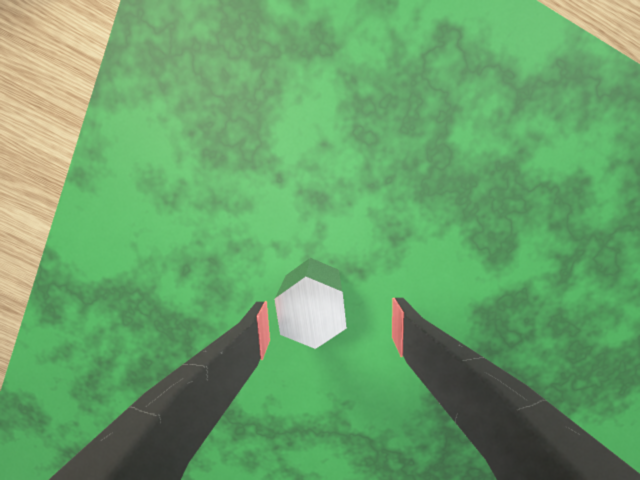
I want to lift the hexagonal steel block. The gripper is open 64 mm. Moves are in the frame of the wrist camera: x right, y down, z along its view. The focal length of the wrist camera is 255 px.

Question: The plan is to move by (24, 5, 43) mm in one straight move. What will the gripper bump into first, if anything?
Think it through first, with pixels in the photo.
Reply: Path of the gripper's tip: (329, 319) to (362, 307)
Height above the table: 43 mm to 2 mm
After 7 mm, a finger hits the hexagonal steel block at (275, 301).
Answer: The hexagonal steel block
